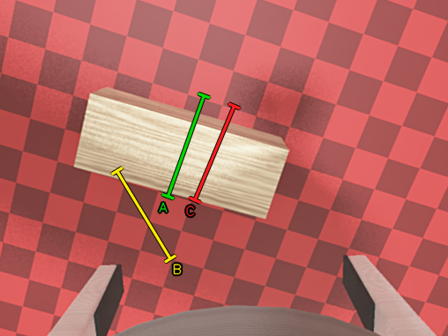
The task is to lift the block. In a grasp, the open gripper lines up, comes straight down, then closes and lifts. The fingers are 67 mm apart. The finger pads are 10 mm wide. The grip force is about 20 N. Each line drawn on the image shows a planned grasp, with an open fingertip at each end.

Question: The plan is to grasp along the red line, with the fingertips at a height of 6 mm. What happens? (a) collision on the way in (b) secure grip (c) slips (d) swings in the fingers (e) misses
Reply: b
